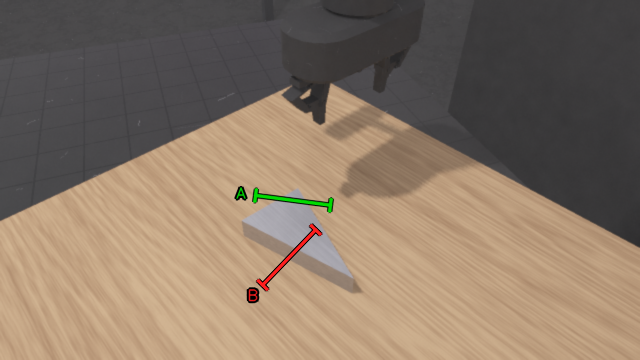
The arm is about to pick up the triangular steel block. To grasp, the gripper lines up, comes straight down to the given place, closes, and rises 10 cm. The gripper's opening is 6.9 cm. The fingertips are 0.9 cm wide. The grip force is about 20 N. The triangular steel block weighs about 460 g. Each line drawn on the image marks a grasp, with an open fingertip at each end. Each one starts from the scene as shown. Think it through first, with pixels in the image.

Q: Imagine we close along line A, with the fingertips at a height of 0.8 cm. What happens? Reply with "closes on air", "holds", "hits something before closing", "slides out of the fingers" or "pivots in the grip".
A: Open fingertips: (255, 195) and (330, 205)
Way in: clear.
The fingers overlap it by 1.1 cm from their tips.
They meet a corner or a slope.
That's too steep for friction to hold.
Answer: slides out of the fingers

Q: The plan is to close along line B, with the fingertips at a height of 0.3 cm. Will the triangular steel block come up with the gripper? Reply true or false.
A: Open fingertips: (262, 285) and (315, 229)
Way in: a finger hits the triangular steel block at (311, 214).
Answer: false
